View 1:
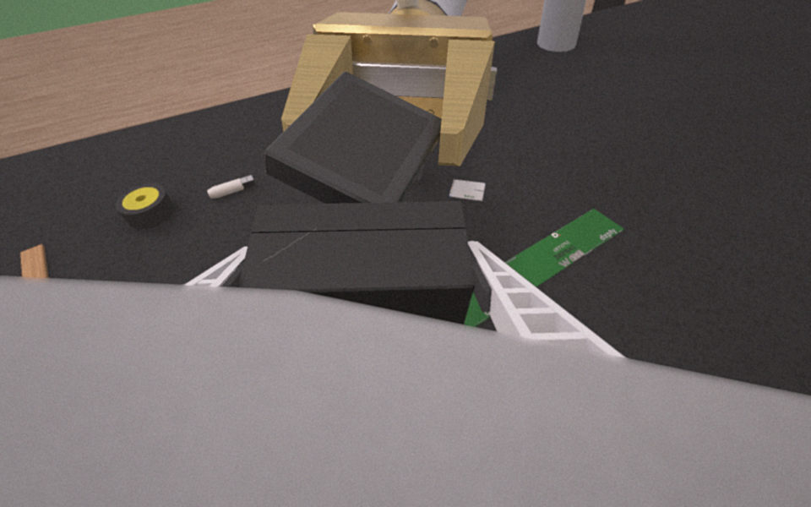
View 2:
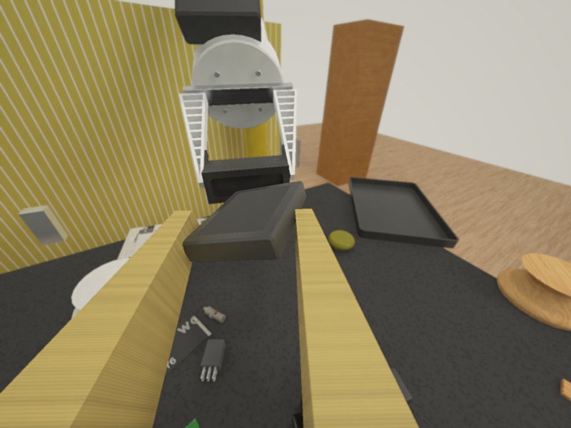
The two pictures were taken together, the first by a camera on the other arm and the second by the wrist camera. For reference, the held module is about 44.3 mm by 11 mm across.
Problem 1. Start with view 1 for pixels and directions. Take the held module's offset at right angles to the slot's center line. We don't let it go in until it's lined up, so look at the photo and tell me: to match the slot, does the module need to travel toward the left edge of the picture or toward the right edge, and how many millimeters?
Toward the right edge, 12 mm
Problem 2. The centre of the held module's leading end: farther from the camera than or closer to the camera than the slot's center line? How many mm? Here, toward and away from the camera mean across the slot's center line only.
farther, 3 mm
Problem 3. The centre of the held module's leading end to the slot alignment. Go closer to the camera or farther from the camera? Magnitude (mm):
closer, 3 mm
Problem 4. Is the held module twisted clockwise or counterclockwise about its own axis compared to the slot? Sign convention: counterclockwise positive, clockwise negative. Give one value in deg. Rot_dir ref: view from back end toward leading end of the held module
14.1
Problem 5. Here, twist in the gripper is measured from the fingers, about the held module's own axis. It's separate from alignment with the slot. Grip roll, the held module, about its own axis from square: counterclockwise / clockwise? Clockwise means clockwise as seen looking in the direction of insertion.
counterclockwise
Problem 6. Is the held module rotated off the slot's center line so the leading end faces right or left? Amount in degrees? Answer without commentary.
left, 24.5°
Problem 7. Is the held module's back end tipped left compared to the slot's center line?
no
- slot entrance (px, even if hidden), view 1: [363, 229]
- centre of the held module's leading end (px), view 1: [324, 193]
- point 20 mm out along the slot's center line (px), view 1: [364, 182]
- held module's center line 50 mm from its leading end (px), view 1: [388, 111]
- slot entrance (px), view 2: [248, 185]
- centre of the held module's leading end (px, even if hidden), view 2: [269, 194]
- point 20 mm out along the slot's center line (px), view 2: [248, 198]
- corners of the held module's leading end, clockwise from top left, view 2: [237, 192], [301, 181], [305, 196], [242, 204]
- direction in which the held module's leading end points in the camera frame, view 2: [0.27, -0.50, 0.82]
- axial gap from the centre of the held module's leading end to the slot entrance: 15 mm
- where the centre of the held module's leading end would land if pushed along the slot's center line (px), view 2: [267, 184]
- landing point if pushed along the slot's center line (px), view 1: [320, 231]
